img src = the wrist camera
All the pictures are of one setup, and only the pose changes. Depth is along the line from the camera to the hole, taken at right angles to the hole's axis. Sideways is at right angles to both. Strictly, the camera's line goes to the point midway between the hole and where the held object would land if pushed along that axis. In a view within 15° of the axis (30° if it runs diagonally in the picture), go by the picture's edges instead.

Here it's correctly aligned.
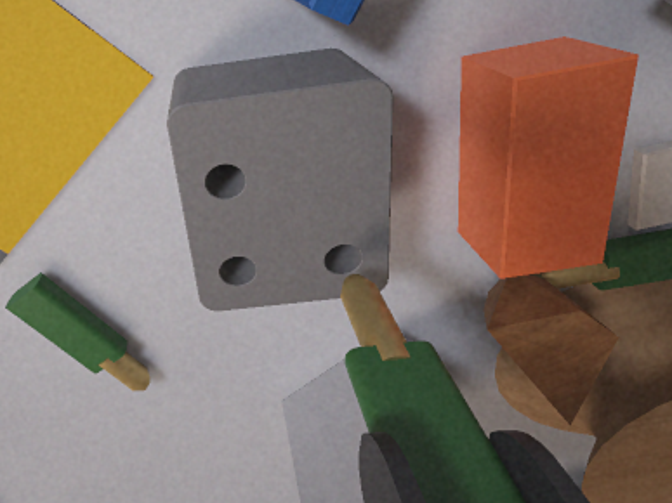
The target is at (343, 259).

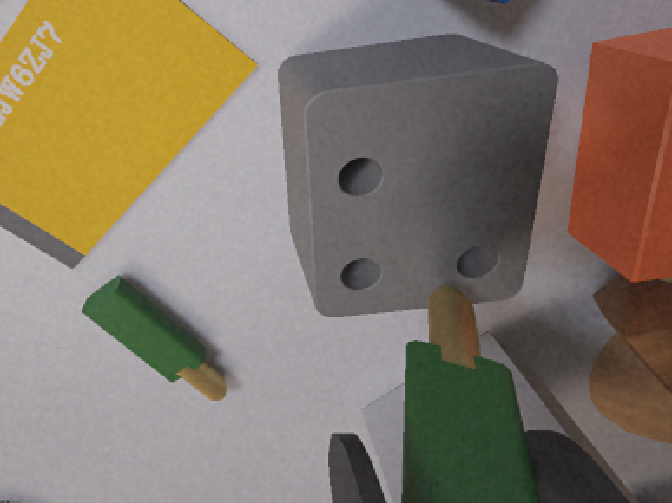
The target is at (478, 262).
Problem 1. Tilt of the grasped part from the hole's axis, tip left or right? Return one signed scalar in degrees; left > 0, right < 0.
-20
